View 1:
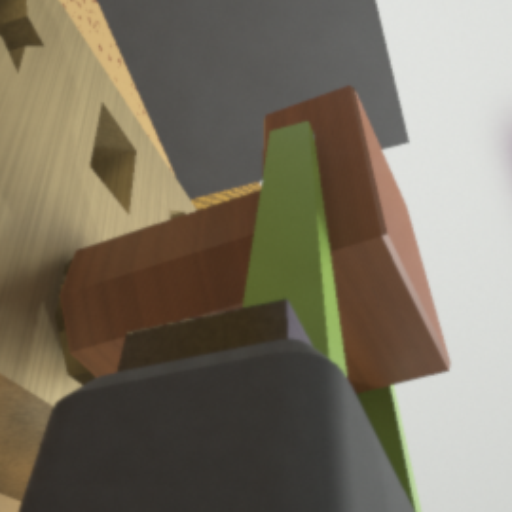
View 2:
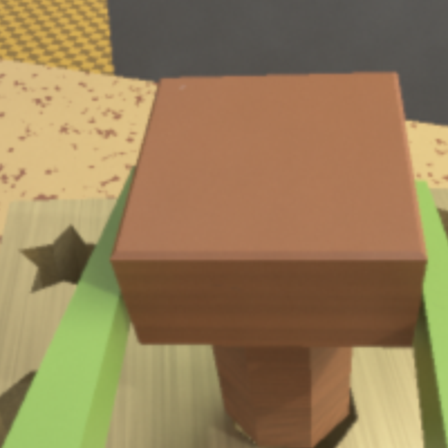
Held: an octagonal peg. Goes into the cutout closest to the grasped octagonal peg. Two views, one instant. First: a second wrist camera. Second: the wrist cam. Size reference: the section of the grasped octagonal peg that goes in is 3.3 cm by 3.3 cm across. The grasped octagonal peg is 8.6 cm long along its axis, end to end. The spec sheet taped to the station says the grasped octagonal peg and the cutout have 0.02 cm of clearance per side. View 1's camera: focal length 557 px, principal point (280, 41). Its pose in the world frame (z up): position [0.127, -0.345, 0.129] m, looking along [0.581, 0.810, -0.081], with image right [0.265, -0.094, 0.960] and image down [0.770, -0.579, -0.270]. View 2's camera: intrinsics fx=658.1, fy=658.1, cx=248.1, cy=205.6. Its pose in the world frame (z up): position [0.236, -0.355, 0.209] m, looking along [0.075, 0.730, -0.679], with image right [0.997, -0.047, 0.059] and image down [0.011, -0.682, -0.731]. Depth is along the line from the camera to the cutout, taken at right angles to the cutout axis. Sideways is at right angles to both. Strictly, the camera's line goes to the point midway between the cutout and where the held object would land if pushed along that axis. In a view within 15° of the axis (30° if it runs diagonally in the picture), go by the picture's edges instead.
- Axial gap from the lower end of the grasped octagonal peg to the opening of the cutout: 4 mm
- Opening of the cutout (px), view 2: (292, 399)
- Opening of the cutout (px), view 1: (91, 317)
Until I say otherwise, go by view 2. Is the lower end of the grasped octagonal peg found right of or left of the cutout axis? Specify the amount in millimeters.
Left, 2 mm
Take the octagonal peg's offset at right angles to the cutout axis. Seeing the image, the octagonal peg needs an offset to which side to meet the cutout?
The right
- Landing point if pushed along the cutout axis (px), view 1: (88, 310)
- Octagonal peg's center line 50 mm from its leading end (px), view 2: (279, 275)
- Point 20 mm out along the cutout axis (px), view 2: (300, 358)
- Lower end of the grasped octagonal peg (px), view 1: (102, 307)
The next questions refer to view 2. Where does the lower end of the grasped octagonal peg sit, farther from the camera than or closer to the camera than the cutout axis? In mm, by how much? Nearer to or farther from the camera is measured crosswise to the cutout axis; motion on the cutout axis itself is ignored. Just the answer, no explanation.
0 mm
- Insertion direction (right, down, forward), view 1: [-0.96, 0.27, 0.08]
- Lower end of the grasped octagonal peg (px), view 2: (286, 389)
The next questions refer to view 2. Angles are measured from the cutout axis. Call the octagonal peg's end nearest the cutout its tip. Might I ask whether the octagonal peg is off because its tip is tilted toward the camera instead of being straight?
No
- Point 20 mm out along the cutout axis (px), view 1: (159, 300)
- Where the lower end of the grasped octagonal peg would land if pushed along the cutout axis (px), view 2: (285, 396)
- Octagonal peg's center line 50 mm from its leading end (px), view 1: (266, 257)
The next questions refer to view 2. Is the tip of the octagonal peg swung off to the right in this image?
Yes.
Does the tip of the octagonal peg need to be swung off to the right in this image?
No.
